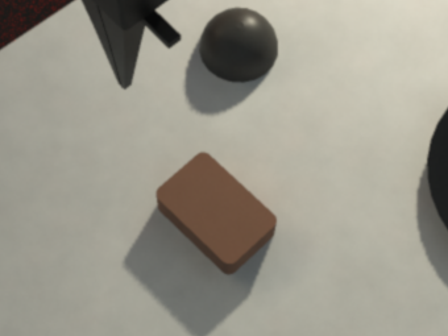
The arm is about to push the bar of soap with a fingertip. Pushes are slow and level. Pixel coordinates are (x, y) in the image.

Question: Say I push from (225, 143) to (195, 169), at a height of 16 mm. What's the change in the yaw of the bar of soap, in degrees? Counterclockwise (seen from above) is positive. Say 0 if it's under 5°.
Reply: 14
